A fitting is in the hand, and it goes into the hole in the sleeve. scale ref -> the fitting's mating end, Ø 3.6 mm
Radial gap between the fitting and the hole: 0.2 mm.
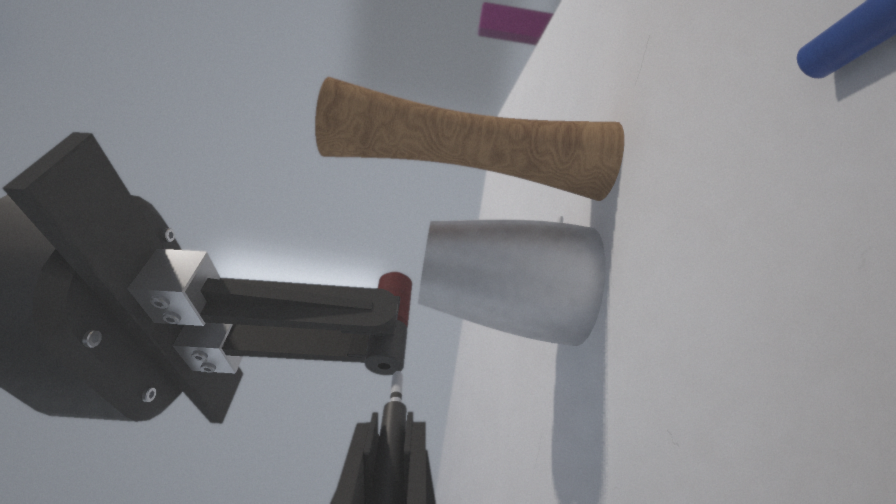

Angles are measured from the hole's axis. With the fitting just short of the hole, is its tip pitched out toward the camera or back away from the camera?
Back away from the camera

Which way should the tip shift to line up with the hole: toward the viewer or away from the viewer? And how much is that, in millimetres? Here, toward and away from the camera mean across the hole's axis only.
toward, 0.4 mm
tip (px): (398, 373)
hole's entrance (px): (384, 366)
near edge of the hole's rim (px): (384, 363)
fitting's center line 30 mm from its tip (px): (390, 464)
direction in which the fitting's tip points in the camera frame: [-0.03, -0.54, 0.84]
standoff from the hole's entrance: 1.7 mm
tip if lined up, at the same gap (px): (383, 371)
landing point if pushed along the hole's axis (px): (398, 368)
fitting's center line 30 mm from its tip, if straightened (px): (386, 475)
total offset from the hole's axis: 4.7 mm
